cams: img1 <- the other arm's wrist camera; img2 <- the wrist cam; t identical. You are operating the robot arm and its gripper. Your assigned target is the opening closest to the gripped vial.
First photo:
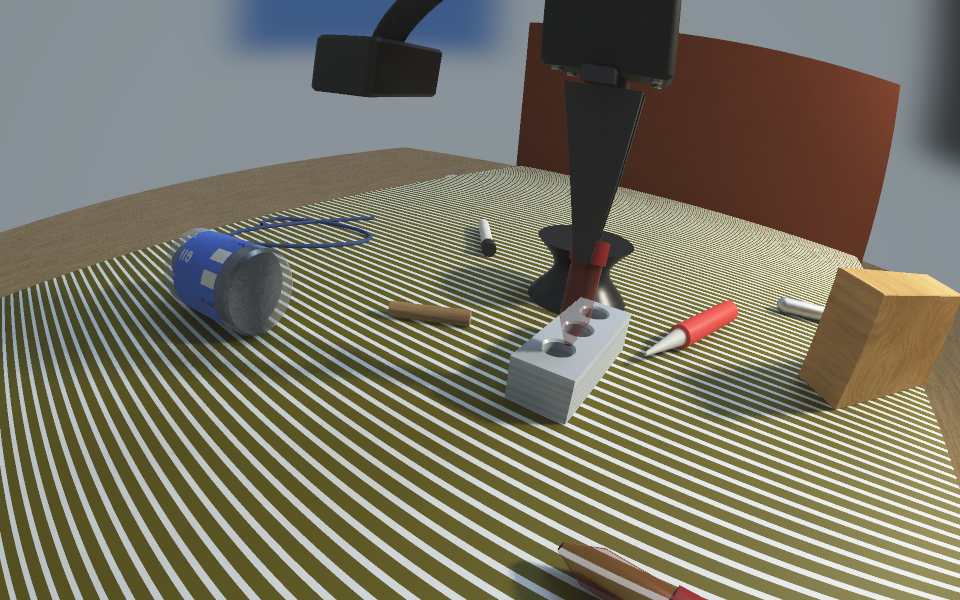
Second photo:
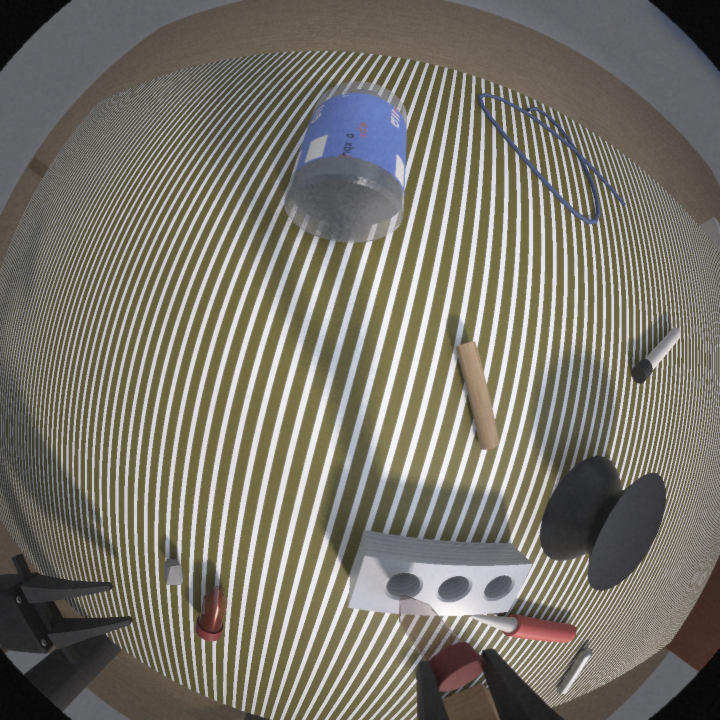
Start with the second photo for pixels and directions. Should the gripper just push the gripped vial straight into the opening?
No. Swing the gripped vial's tail end 15° left and 4° closer to the camera, pivoting on its tip. Move the gripped vial 1.2 mm right and 4.4 mm closer to the camera. Then guide it straight in.
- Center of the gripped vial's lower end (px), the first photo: (568, 345)
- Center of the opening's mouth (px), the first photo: (558, 347)
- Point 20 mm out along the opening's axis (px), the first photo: (564, 310)
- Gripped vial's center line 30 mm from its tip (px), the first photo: (582, 283)
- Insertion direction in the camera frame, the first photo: [-0.08, 0.90, 0.43]
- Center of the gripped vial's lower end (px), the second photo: (403, 597)
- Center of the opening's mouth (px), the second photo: (403, 586)
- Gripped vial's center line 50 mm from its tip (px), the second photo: (462, 674)
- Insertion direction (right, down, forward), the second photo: [0.00, 0.10, 0.99]
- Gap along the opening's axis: 2.9 mm
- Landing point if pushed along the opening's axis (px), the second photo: (402, 593)
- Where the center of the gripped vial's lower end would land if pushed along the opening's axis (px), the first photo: (567, 350)
